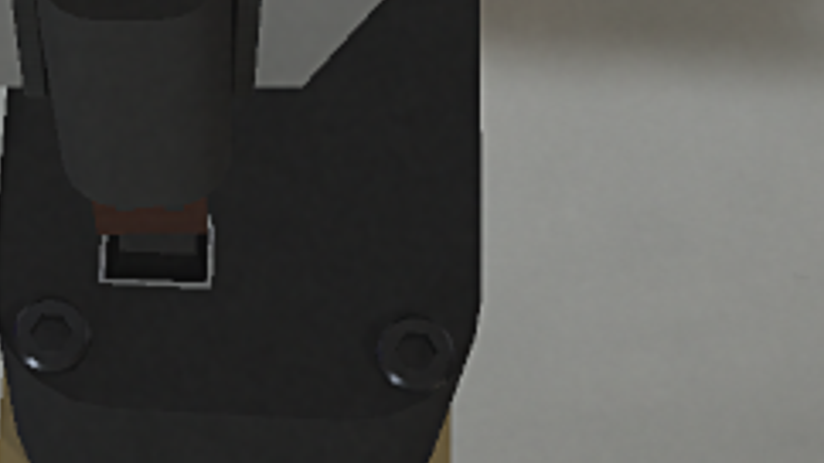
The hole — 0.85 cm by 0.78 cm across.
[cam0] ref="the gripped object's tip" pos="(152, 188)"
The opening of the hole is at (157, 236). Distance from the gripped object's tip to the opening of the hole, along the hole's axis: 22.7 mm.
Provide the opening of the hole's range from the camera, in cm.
20.1 cm
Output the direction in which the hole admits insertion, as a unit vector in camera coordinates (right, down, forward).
[0.00, 0.43, 0.90]
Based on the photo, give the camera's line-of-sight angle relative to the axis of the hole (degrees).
21°
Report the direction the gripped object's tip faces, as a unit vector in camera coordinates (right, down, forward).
[0.03, 0.44, 0.90]
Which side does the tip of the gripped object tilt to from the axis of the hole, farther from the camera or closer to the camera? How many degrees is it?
0°
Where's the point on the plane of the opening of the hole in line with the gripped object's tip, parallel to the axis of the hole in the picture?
(153, 291)
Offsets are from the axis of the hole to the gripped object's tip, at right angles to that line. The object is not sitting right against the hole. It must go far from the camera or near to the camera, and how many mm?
Far from the camera, by 4.8 mm.
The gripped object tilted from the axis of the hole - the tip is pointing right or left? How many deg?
right, 2°
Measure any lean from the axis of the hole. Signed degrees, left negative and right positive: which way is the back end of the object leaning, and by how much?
-2°
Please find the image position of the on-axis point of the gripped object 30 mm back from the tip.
(137, 7)
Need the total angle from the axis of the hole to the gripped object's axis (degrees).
2°
